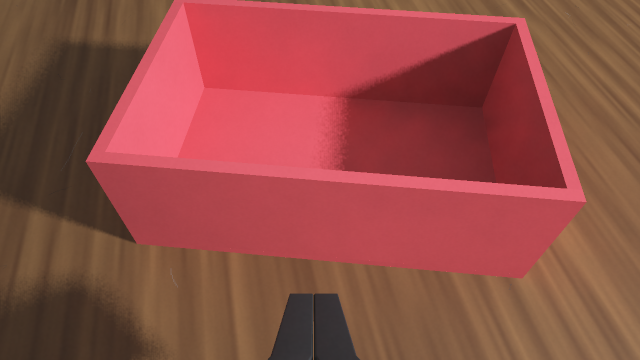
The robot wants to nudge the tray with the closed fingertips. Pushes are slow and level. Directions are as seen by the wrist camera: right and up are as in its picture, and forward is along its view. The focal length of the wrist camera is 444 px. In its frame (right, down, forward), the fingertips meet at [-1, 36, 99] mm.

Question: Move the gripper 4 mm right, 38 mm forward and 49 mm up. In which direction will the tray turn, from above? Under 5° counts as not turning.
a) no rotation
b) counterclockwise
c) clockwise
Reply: a

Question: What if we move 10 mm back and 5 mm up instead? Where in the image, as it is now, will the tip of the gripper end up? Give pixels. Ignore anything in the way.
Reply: [312, 333]

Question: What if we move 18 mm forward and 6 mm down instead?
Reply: [314, 337]
